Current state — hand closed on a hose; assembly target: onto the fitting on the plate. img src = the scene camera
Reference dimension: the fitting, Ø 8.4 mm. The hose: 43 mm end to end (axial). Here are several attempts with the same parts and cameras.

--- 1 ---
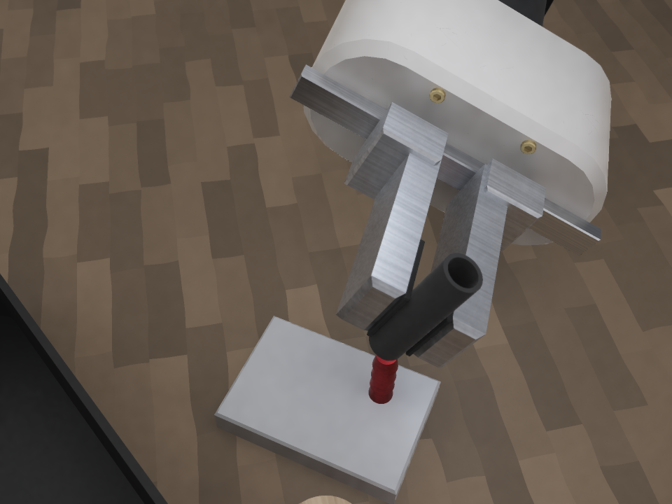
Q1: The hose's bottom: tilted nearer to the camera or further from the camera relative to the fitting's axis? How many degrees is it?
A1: 0.9 degrees further
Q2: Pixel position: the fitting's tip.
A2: (386, 355)
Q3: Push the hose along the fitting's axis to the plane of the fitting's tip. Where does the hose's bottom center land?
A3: (381, 371)
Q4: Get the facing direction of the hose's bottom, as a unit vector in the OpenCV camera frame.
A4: [-0.40, 0.51, 0.77]
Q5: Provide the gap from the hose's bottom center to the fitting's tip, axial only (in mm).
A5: 16

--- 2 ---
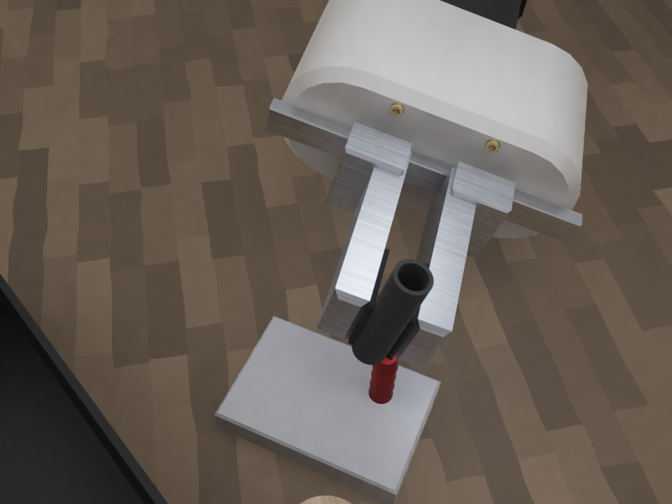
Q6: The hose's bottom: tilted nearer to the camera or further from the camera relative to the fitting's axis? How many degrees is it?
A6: 2.0 degrees further
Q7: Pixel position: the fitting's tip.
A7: (386, 355)
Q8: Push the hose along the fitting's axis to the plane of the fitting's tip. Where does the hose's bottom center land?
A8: (368, 355)
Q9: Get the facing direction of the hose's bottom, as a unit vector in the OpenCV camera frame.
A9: [-0.24, 0.55, 0.80]
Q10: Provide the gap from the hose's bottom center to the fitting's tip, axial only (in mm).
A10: 4

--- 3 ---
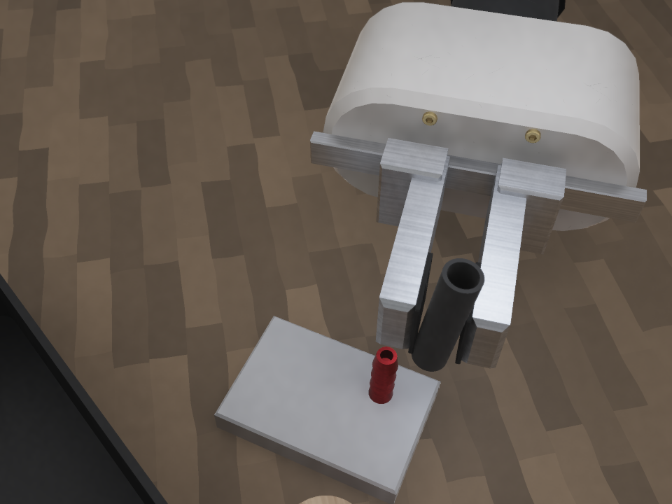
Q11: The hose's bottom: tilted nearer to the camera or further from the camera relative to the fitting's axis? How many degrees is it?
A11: 0.1 degrees further
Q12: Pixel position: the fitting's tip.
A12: (386, 355)
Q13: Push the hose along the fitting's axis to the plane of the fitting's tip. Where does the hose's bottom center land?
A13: (427, 363)
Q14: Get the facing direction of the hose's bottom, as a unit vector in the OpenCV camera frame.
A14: [-0.11, 0.60, 0.79]
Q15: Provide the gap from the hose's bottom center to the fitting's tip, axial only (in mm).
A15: 5

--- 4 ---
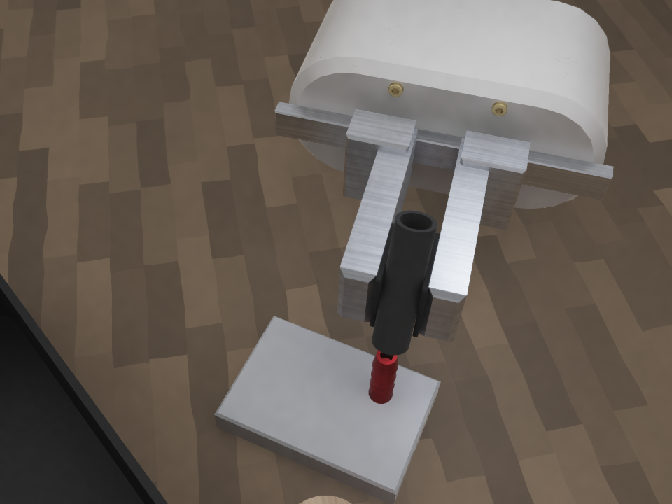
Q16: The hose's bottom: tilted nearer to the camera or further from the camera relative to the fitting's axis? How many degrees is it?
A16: 19.0 degrees nearer
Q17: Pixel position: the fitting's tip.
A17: (386, 355)
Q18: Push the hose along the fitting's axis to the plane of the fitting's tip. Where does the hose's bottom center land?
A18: (386, 365)
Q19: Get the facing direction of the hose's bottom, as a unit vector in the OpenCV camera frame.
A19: [-0.12, 0.83, 0.54]
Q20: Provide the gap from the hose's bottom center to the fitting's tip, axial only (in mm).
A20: 13

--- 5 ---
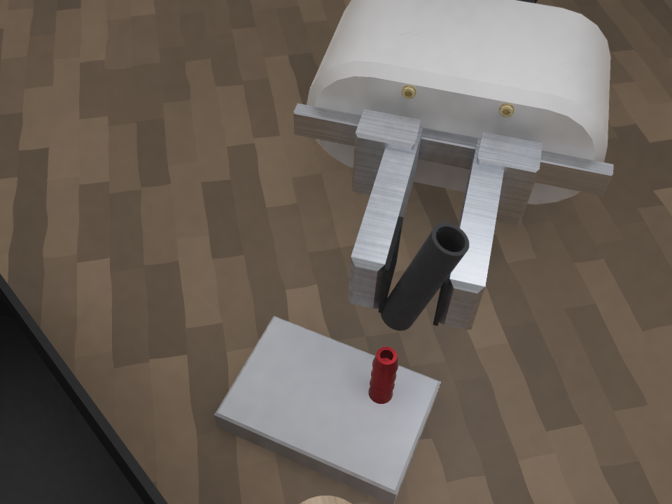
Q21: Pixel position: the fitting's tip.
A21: (386, 355)
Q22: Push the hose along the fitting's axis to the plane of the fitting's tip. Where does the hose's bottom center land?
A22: (395, 321)
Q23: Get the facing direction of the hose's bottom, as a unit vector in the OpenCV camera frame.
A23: [-0.29, 0.57, 0.77]
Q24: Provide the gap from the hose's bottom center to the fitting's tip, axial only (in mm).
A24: 3

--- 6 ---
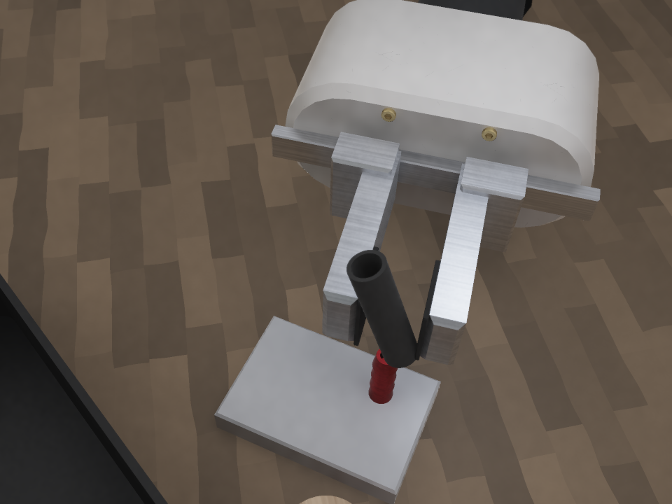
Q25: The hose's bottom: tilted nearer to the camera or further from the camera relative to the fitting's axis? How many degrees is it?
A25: 0.4 degrees nearer
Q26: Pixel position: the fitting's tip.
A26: (386, 355)
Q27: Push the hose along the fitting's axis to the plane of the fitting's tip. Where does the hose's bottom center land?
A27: (400, 358)
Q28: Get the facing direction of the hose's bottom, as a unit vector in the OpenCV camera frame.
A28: [0.28, 0.65, 0.70]
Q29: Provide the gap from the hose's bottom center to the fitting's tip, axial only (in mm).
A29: 3

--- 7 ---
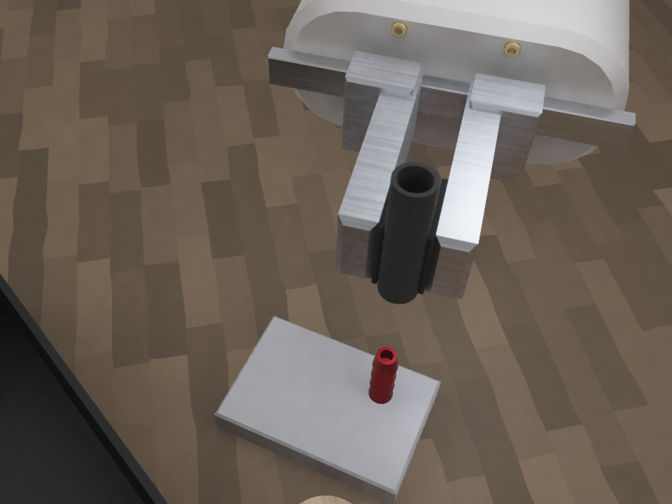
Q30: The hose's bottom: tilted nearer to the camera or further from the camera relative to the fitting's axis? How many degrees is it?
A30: 0.0 degrees
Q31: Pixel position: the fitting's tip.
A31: (386, 355)
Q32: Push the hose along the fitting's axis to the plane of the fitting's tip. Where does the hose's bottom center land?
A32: (386, 355)
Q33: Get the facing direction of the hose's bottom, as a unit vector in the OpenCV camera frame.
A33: [-0.03, 0.62, 0.78]
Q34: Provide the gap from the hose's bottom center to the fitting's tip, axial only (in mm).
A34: 36

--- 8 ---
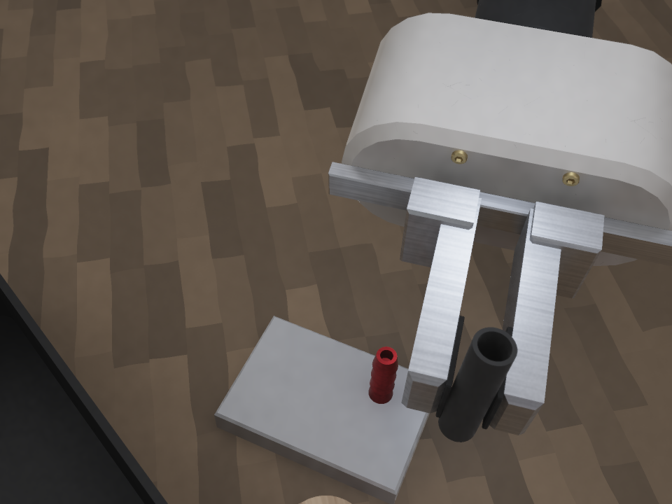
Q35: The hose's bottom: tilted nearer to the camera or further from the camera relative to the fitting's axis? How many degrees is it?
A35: 2.2 degrees nearer
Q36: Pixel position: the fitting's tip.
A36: (386, 355)
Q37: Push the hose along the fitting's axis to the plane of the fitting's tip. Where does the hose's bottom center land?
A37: (456, 427)
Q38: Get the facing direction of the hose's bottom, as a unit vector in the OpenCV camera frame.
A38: [-0.09, 0.64, 0.77]
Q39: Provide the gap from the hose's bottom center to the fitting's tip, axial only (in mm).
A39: 2
